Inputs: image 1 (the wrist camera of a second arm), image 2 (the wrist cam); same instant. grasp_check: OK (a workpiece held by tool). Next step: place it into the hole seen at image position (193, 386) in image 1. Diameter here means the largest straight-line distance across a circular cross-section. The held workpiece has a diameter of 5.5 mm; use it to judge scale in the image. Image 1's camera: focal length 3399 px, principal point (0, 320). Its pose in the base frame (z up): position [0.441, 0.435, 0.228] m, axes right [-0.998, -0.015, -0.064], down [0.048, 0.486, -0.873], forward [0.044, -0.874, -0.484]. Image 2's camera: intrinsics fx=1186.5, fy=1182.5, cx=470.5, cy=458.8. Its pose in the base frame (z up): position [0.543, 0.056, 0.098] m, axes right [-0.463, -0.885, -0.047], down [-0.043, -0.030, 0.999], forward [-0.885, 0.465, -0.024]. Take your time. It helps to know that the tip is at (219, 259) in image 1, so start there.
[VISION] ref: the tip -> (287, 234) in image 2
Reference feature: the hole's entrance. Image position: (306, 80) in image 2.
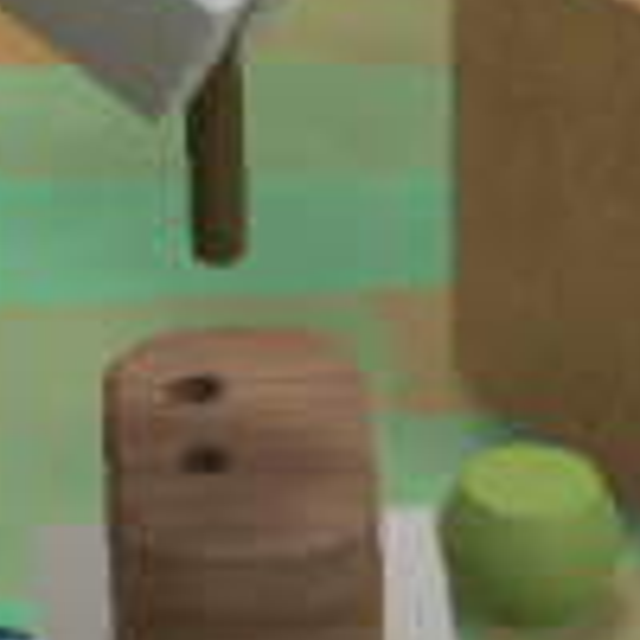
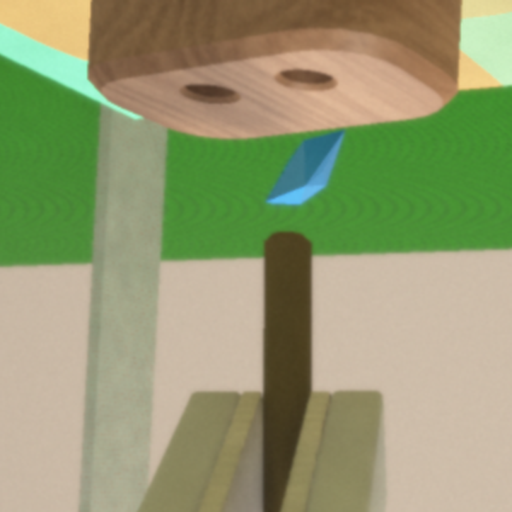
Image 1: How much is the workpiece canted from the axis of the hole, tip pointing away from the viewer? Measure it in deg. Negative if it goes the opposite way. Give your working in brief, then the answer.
Tip at (219, 259)
10 mm back along its center line: (216, 166)
If it were straight, that would be at (216, 168)
The difference has a component of 2.8 px away from the viewer
At about 4.6 px/mm, that's 2.8 / 4.6 = 0.6 mm
Its back end leans asin(0.6 / 10) = 3° that way, so its tip points toward the viewer
Answer: -3

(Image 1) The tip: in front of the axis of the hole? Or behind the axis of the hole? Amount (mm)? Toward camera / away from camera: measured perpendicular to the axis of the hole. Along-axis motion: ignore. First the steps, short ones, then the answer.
Image 1: tip at (219, 259), hole at (193, 386)
Image 2: tip at (287, 234), hole at (306, 80)
Let g be the gap along the axis, d the offset away from image 1's camera, and s the offset to the right in image 1
s ≈ 3.1 mm
In image 1 it looks 12.4 mm out along the axis: 0.86 g + 0.5 d = 12.4
In image 2 it looks -1.2 mm across the axis (right is positive): 0.82 d + 0.58 s = -1.2
Solving: g = 16.5 mm, d = -3.7 mm
Answer: in front, 3.7 mm
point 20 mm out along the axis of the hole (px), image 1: (185, 211)
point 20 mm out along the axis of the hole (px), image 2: (297, 258)
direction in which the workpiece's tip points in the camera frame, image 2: [-0.01, -1.00, 0.05]
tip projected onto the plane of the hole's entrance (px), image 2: (295, 92)
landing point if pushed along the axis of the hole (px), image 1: (224, 403)

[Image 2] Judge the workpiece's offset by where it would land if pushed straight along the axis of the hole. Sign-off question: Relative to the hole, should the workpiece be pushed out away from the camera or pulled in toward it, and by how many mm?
In toward the camera, 4.7 mm
